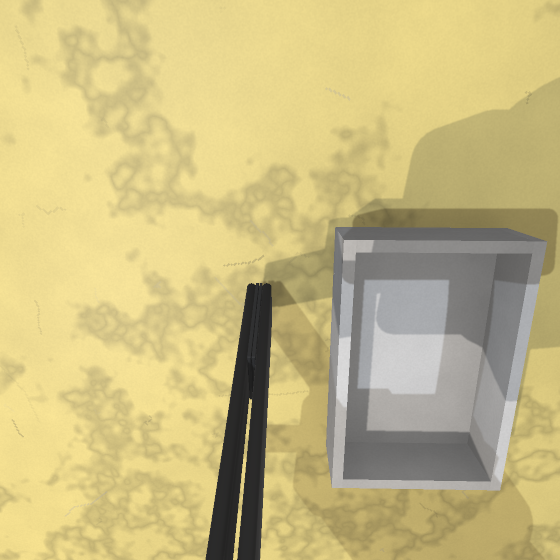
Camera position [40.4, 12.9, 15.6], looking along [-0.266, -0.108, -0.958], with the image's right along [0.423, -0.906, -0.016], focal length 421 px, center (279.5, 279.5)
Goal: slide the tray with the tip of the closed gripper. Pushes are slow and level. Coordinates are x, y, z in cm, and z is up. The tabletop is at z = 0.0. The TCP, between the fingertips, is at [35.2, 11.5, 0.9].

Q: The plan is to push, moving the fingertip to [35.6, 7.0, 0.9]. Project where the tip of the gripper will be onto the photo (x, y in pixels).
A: [373, 340]

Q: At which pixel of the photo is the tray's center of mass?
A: [415, 355]

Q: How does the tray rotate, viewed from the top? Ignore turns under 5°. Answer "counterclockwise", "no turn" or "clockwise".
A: no turn

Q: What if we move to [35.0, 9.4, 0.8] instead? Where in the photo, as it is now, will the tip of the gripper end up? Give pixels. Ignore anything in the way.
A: [309, 328]
